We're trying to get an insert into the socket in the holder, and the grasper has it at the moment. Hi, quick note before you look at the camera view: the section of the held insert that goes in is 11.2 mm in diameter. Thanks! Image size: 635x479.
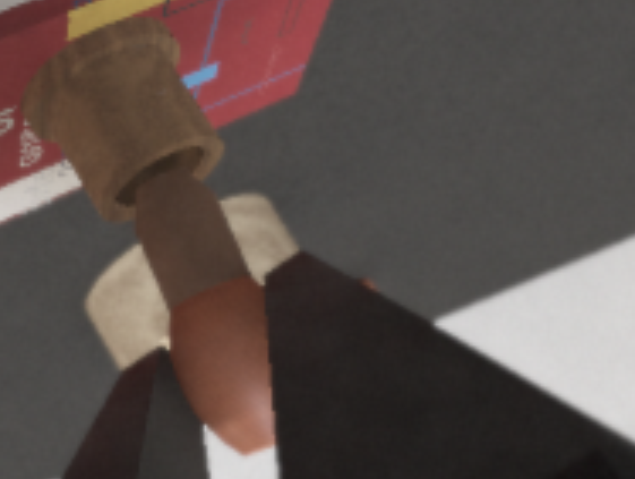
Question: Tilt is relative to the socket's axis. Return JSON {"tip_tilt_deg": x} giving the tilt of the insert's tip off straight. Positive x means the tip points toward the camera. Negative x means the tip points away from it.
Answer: {"tip_tilt_deg": 5}

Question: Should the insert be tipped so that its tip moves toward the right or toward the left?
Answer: Its tip should move toward the left.

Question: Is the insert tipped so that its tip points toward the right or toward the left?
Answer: Its tip points toward the right.
